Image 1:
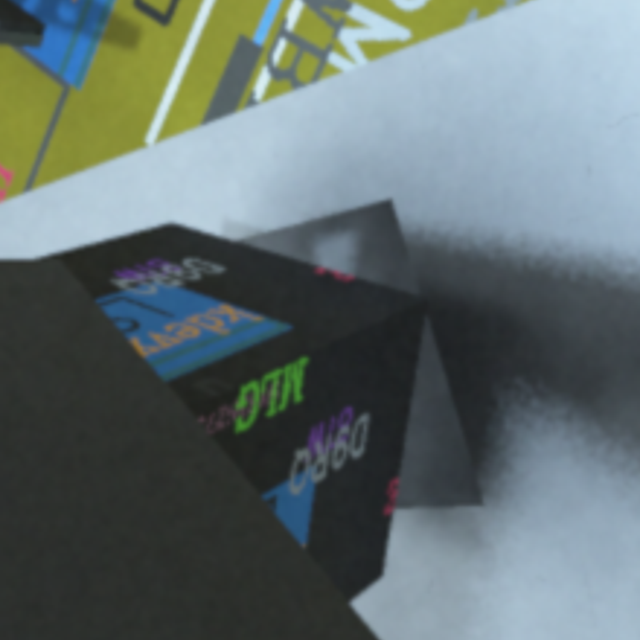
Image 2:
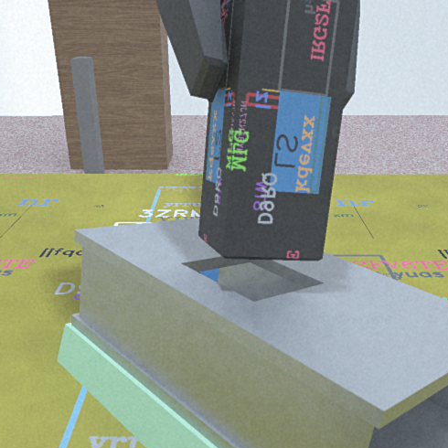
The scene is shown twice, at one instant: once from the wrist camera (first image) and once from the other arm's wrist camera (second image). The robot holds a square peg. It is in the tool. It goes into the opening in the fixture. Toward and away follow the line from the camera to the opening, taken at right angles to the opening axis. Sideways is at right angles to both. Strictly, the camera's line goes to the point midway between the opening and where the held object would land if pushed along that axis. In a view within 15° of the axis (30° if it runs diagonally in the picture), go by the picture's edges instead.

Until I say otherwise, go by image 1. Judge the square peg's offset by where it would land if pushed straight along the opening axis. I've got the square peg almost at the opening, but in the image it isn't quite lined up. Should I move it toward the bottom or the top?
top
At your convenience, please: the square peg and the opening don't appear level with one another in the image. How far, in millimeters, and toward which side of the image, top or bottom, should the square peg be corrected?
Toward the top, 0.9 mm
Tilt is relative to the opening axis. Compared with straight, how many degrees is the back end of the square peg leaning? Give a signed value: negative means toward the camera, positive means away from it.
-6°
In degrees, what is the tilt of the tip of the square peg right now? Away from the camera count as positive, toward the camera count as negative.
+6°
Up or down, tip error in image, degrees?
Up 3°
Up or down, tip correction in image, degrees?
Down 3°
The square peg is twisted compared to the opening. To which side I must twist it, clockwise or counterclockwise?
Counterclockwise
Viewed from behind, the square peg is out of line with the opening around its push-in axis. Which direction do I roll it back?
Counterclockwise
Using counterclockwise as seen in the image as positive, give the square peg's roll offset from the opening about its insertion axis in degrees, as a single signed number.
-28
